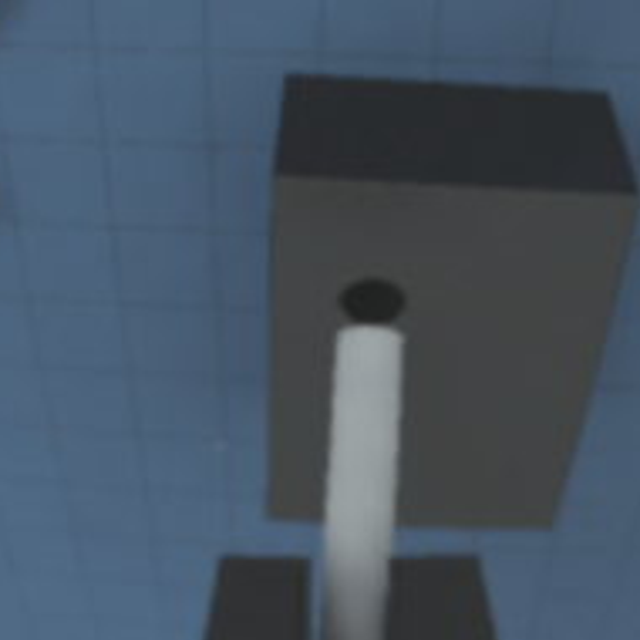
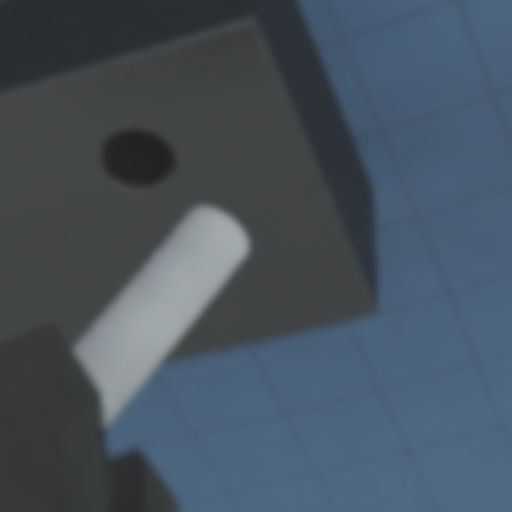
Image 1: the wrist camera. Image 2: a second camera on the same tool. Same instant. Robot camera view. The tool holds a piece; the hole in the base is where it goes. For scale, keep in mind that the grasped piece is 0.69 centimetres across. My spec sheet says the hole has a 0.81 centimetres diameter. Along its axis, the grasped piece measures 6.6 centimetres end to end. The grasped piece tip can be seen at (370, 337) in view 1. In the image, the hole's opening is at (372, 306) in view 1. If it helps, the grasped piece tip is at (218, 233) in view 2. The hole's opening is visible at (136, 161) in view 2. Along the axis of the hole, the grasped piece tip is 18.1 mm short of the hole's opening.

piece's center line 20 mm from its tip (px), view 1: (359, 519)
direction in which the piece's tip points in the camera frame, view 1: [0.06, -0.88, 0.48]
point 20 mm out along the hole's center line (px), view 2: (113, 278)
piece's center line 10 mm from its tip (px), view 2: (161, 301)
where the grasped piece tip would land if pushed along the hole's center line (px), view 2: (229, 128)
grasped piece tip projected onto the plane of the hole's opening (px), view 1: (370, 234)
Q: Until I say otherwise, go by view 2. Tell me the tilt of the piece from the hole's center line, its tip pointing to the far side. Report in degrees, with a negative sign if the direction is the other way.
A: -15
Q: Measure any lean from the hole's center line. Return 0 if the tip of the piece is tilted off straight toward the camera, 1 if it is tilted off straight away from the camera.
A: 0
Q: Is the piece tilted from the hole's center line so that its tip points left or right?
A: right
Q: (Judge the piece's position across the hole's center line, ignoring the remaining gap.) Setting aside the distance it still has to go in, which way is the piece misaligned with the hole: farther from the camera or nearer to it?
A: Nearer
